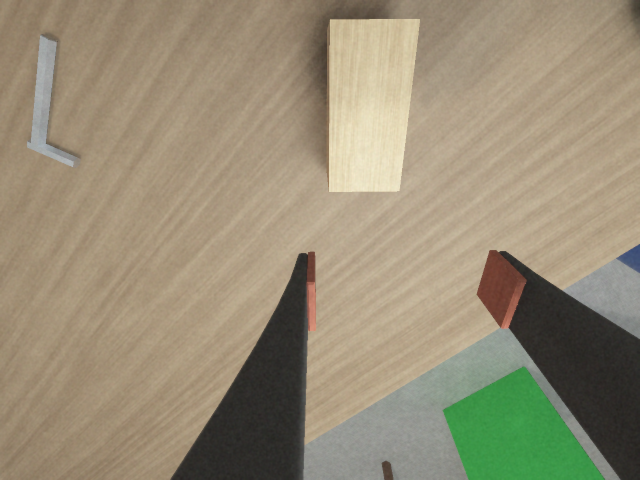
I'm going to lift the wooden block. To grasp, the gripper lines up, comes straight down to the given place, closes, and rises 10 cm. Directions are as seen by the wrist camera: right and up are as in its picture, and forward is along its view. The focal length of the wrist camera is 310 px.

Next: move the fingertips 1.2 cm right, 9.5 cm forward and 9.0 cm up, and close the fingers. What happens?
A finger hits the wooden block on the way in.

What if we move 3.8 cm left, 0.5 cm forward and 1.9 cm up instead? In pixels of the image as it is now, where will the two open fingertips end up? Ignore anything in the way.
(197, 212) and (355, 211)

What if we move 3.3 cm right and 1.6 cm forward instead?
(408, 269) and (551, 267)

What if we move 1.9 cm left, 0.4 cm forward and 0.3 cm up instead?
(256, 262) and (417, 260)
